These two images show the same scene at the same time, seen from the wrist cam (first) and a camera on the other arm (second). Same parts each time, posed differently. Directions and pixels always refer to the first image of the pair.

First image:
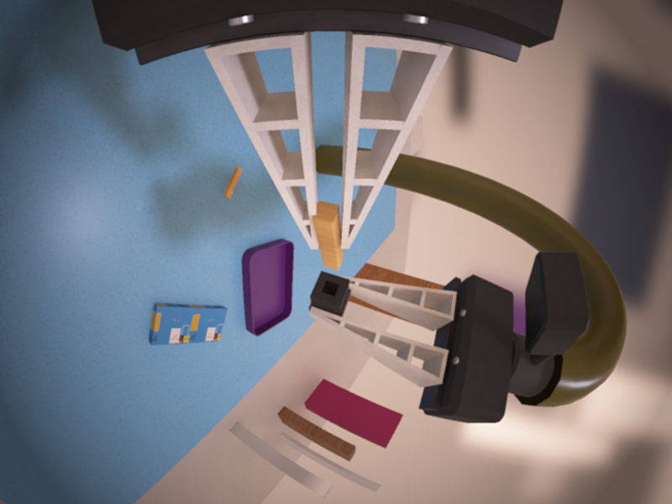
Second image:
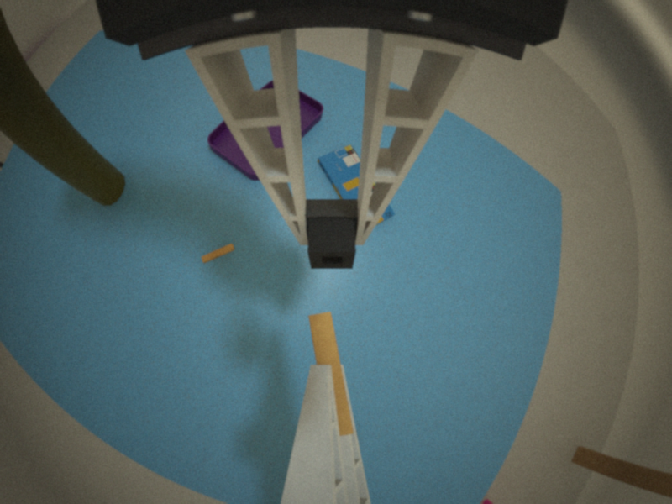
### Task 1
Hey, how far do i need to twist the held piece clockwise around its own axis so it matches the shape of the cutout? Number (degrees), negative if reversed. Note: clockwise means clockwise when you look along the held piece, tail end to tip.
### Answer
2
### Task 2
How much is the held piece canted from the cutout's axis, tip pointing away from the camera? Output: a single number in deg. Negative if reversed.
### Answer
9
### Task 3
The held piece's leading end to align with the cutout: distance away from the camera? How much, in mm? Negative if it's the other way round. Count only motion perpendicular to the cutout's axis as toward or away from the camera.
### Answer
-4.0
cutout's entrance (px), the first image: x=330, y=287

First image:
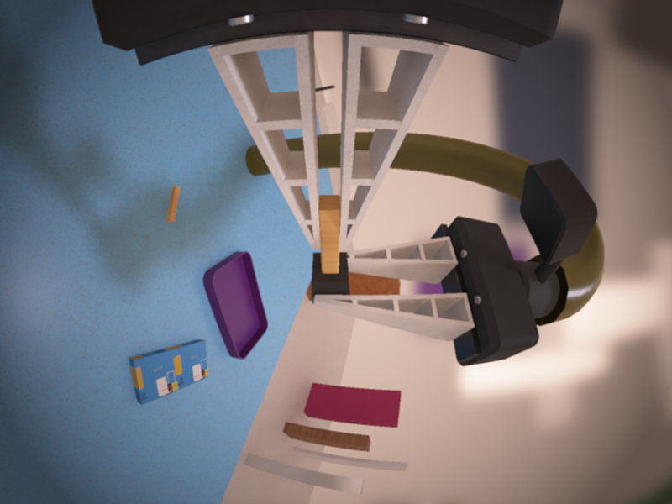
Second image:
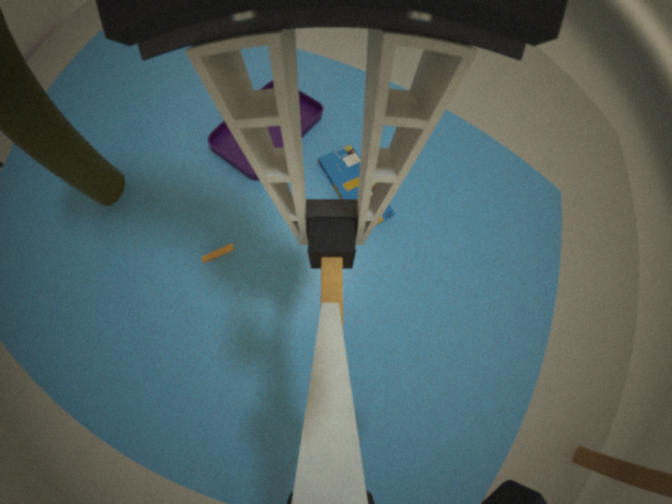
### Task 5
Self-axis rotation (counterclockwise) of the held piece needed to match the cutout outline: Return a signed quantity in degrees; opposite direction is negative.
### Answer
0
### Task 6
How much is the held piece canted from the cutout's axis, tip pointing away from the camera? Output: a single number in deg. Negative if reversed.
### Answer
0
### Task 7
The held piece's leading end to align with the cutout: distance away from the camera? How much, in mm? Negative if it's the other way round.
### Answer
0.0
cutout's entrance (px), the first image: x=330, y=266

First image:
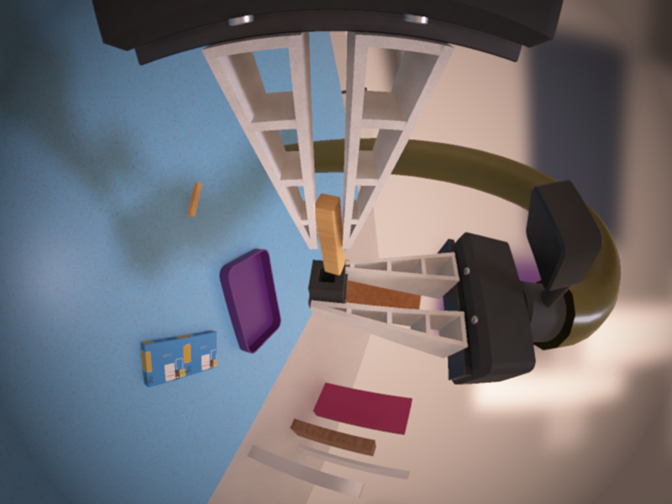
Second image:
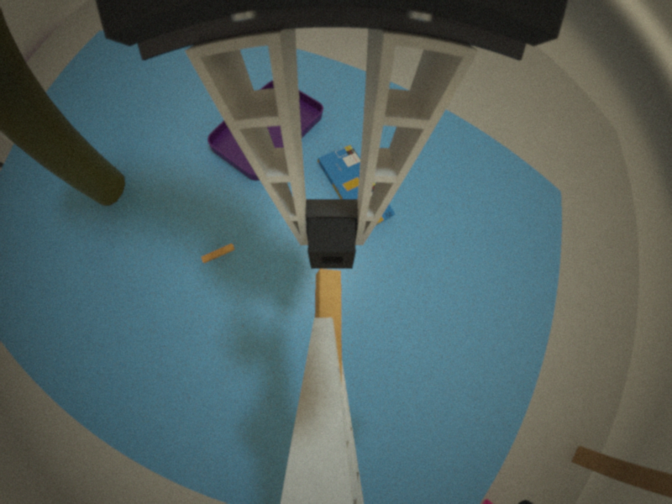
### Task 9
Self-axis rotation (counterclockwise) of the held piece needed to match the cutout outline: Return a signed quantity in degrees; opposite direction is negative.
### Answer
15
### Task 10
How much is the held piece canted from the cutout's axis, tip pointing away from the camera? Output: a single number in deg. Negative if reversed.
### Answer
0
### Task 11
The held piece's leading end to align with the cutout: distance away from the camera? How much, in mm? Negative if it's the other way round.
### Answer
-0.7
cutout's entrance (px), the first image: x=327, y=274

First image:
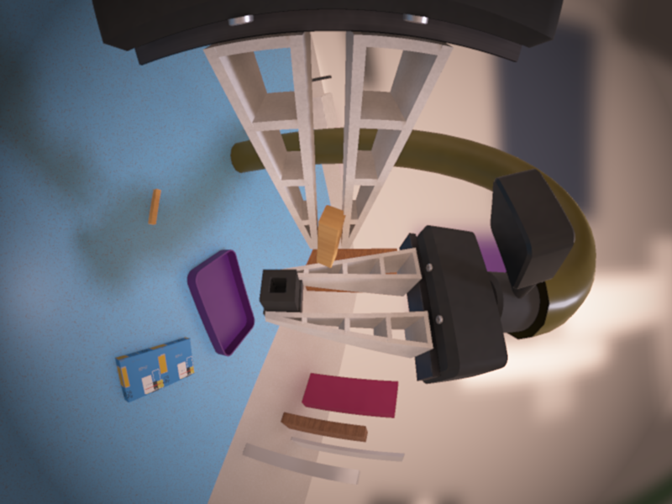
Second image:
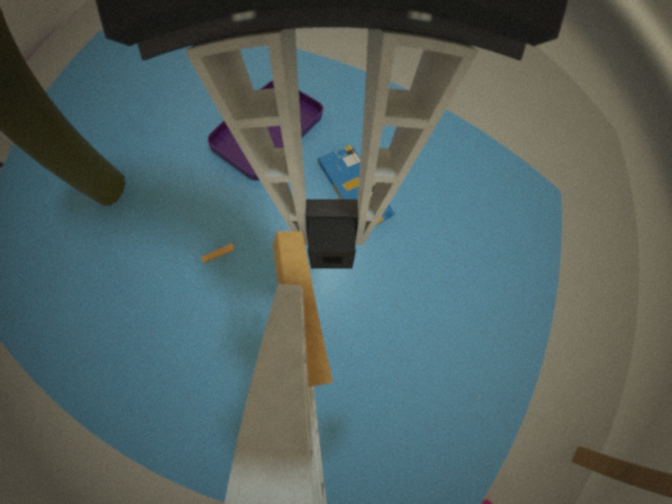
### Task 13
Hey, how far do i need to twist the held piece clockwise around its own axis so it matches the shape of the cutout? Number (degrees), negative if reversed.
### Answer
-22
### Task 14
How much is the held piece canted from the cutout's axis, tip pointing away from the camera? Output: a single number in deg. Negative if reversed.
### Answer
13
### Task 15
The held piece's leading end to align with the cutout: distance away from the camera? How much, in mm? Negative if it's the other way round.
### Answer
-8.8
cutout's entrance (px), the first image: x=278, y=284

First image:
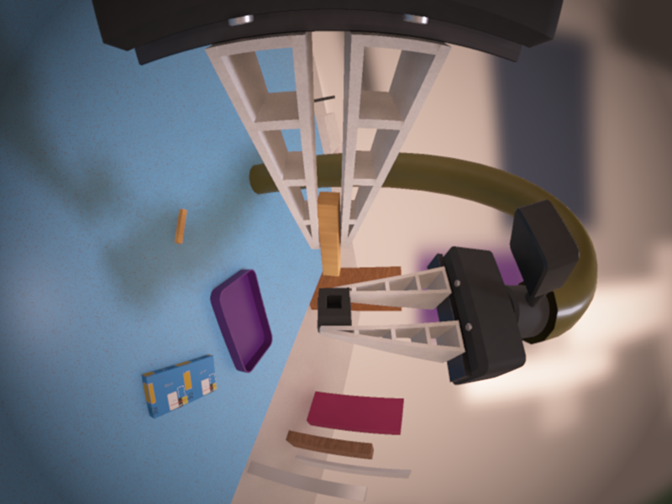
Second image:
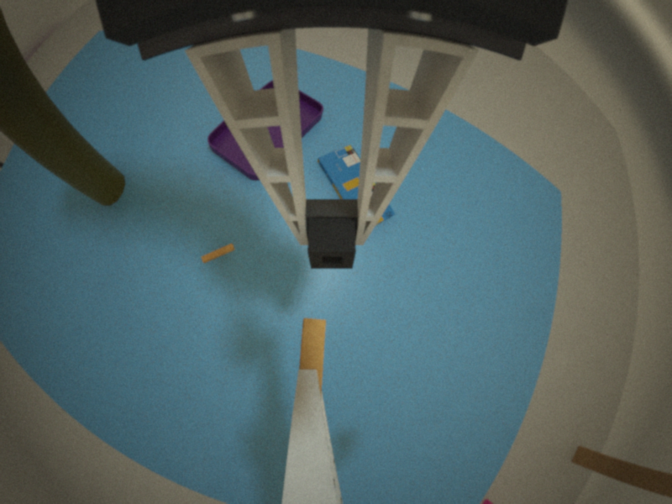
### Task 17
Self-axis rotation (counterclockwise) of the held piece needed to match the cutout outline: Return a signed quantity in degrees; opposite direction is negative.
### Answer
9
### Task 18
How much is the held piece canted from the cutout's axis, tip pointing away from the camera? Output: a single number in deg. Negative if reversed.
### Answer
-3
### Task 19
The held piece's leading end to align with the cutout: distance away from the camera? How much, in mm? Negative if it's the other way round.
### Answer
-6.9
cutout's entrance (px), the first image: x=334, y=301
